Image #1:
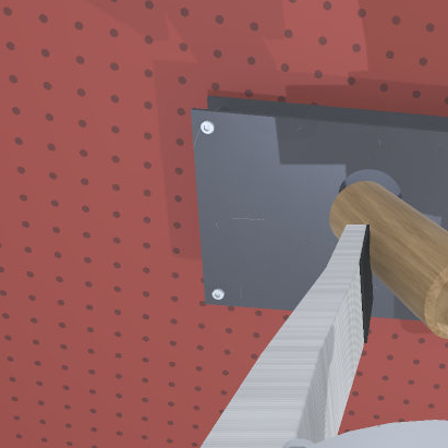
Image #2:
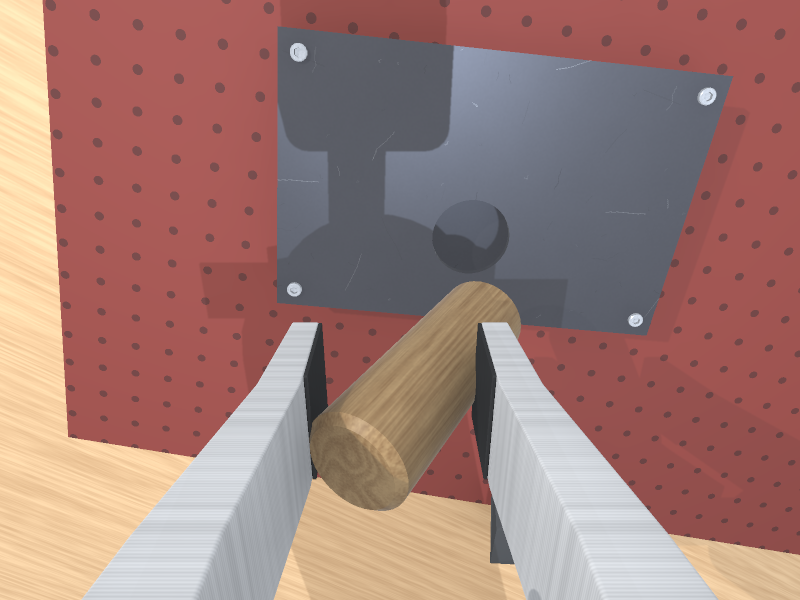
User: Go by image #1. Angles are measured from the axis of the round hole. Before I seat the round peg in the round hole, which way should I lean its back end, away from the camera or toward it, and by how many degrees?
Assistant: Away from the camera, by 10.2 degrees.
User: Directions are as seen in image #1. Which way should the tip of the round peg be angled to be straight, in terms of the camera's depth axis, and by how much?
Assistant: Toward the camera, 10.2°
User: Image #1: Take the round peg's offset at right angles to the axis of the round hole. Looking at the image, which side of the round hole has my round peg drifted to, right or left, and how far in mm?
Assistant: Left, 2 mm
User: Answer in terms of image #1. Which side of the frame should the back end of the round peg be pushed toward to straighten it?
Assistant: Left
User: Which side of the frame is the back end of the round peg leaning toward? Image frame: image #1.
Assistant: Right
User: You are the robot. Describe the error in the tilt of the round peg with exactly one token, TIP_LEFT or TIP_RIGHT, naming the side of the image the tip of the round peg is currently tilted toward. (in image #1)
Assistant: TIP_LEFT
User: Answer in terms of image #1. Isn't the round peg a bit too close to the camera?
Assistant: Yes
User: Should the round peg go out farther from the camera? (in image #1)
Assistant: Yes
